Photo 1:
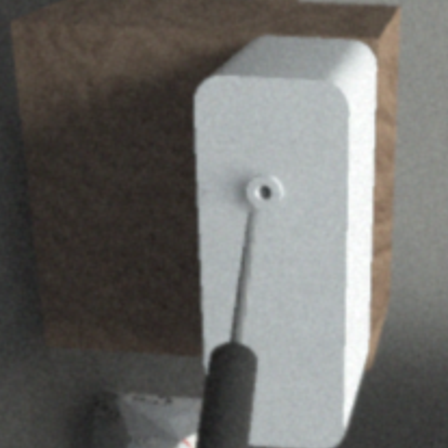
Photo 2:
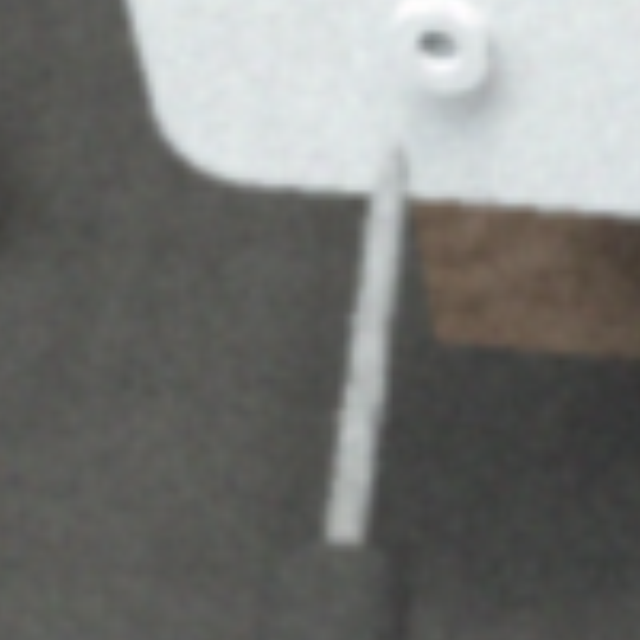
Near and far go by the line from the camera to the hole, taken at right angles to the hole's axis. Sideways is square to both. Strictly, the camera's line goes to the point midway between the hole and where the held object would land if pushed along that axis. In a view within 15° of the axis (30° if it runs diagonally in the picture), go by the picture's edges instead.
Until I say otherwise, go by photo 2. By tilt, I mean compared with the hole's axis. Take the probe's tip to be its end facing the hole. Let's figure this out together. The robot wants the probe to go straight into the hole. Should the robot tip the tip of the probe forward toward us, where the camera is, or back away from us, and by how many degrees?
Forward toward us, 12 degrees.
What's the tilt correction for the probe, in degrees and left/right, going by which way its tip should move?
8° right
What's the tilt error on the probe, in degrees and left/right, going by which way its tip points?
8° left
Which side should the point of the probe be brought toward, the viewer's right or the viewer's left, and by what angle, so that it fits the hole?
The viewer's right, 8°
